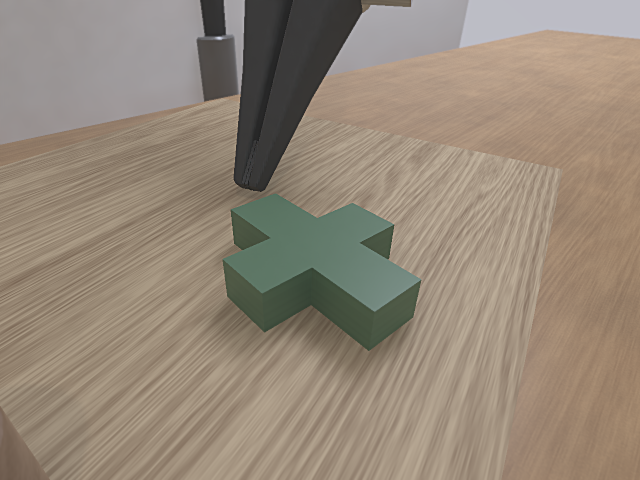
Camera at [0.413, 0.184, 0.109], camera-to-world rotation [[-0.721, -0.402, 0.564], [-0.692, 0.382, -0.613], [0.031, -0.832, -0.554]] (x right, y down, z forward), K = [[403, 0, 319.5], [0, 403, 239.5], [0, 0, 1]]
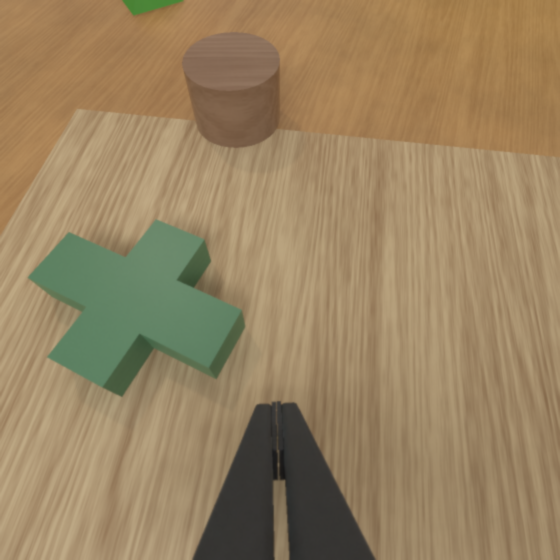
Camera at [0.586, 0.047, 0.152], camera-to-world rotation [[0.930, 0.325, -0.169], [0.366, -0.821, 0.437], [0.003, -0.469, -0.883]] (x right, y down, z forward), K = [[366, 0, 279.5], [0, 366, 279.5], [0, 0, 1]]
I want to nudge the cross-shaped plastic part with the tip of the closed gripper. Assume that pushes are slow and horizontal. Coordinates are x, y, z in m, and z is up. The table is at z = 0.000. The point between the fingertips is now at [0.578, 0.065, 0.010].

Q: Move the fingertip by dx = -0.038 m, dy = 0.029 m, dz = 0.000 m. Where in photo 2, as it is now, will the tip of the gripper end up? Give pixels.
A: [217, 311]

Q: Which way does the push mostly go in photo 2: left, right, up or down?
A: up

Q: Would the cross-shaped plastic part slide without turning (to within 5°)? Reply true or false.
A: false
